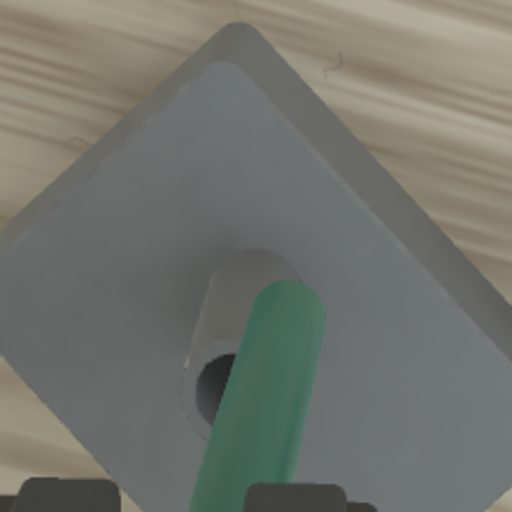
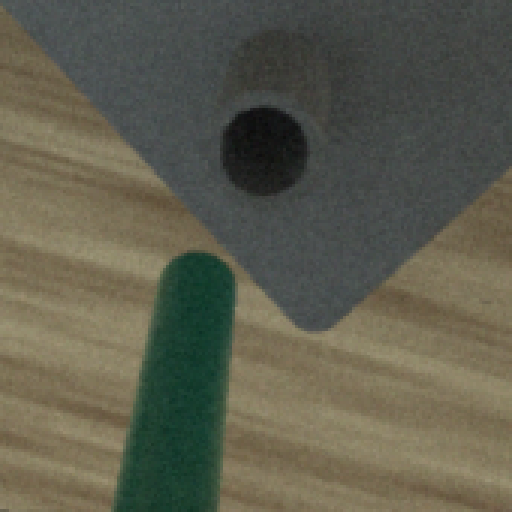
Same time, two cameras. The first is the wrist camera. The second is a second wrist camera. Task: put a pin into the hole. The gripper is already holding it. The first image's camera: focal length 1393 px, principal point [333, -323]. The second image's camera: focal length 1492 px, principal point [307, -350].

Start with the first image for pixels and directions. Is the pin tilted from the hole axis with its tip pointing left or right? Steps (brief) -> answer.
Tip at [288, 317]
30 mm back along its center line: [248, 470]
If it were straight, that would be at [264, 476]
The difference has a component of 17.0 px left
At about 11.28 px/mm, that's 17.0 / 11.28 = 1.5 mm
Its rear end leans asin(1.5 / 30) = 3° that way, so its tip points right
So: Right
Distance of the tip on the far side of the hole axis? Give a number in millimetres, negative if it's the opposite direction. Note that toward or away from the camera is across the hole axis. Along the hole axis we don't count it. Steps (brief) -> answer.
The first image: tip at [288, 317], hole at [235, 395]
The second image: tip at [196, 290], hole at [263, 152]
Let g be the gap along the axis, d the offset away from the first image's camera, and s the offset to the right in the first image
s ≈ 4.2 mm
In the first image it looks -8.6 mm out along the axis: 0.48 g + 0.88 d - 0.02 s = -8.6
In the second image it looks 14.6 mm out along the axis: 0.34 g - 0.94 d + 0.01 s = 14.6
Solving: g = 6.4 mm, d = -13.2 mm
So: -13.2
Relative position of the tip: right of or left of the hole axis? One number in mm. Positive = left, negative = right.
-4.2
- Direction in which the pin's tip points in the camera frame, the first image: [0.09, 0.01, 1.00]
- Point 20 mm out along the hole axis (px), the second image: [249, 226]
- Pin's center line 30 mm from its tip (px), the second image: [173, 456]
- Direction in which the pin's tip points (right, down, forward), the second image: [-0.01, -0.03, 1.00]
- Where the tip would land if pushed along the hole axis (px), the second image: [203, 264]
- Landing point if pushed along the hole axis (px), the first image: [292, 291]
